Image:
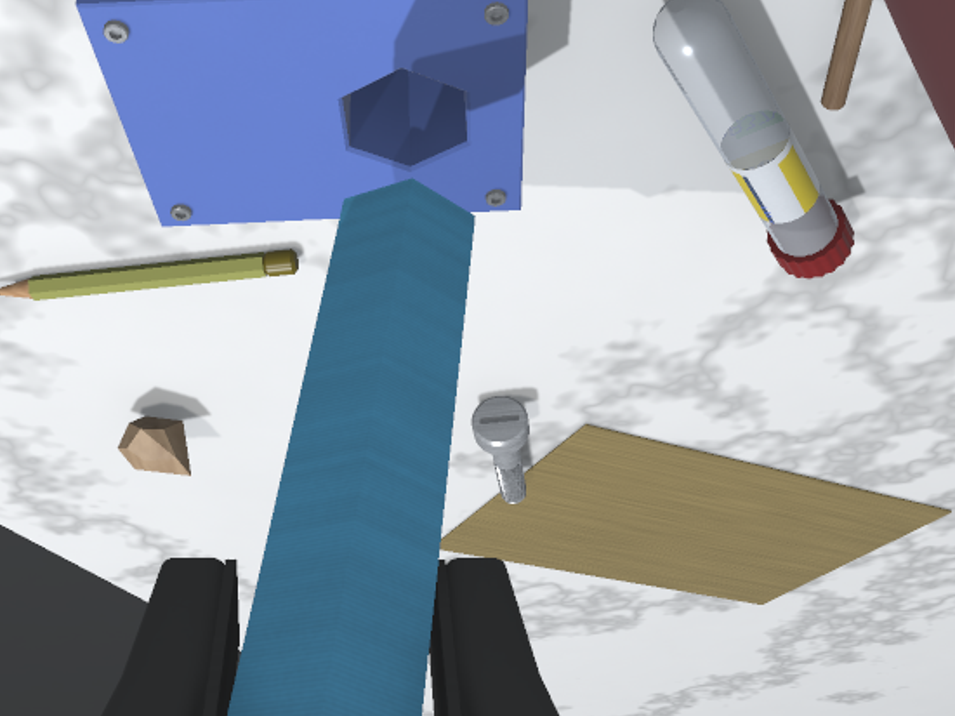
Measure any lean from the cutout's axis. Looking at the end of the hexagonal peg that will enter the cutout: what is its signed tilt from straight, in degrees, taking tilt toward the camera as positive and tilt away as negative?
-10°
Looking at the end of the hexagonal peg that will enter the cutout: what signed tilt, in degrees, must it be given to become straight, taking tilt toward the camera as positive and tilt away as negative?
10°
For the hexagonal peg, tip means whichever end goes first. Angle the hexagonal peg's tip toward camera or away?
toward
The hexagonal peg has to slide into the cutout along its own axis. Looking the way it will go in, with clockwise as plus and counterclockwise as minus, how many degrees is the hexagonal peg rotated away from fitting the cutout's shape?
+7°
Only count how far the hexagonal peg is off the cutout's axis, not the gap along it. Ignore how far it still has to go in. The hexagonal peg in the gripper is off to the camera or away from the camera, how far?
To the camera, 5 mm.
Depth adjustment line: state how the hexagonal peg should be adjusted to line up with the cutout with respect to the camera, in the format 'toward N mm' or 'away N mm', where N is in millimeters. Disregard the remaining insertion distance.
away 5 mm
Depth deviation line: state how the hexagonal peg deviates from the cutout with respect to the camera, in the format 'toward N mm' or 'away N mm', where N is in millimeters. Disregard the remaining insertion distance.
toward 5 mm
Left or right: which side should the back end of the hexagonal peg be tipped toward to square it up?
Right
